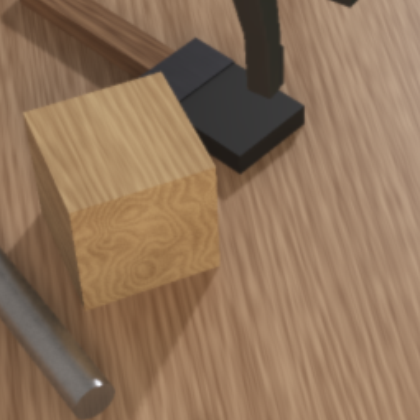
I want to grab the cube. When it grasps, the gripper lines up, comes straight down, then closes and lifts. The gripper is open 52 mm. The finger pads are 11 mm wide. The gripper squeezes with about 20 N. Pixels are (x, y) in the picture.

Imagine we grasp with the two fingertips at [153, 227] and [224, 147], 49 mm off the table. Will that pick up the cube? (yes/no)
no
